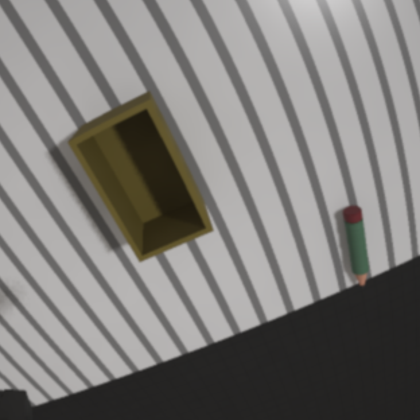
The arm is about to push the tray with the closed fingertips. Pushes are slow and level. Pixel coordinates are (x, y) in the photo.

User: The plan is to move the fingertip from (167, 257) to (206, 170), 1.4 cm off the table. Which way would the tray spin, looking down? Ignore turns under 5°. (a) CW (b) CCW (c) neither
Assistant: b
